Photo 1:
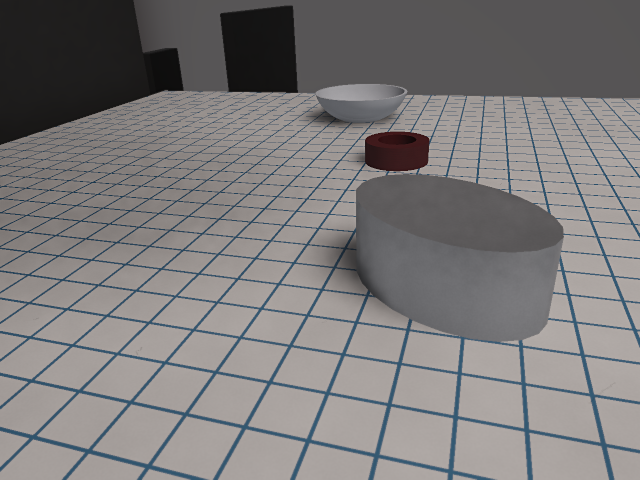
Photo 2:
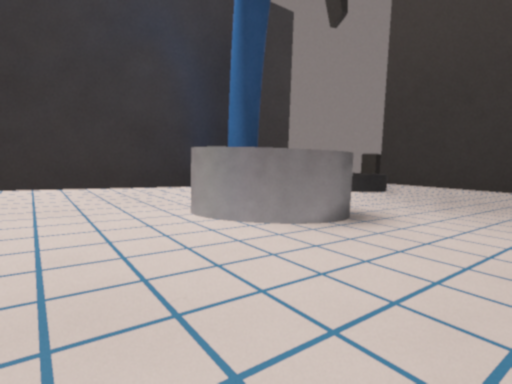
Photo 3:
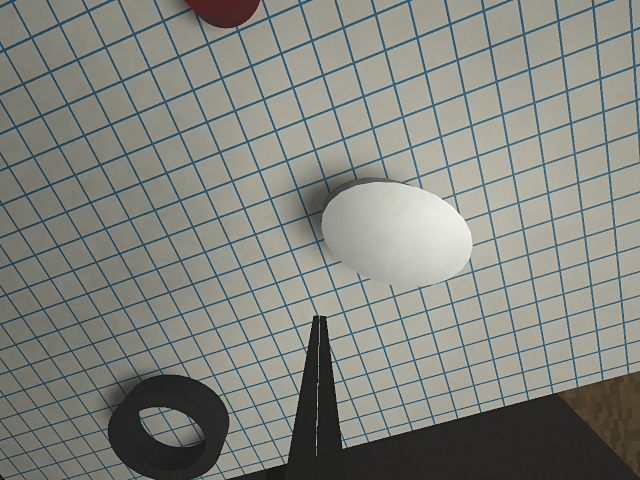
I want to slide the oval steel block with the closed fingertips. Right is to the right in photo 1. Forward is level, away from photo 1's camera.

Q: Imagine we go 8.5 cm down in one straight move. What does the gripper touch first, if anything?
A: Nothing
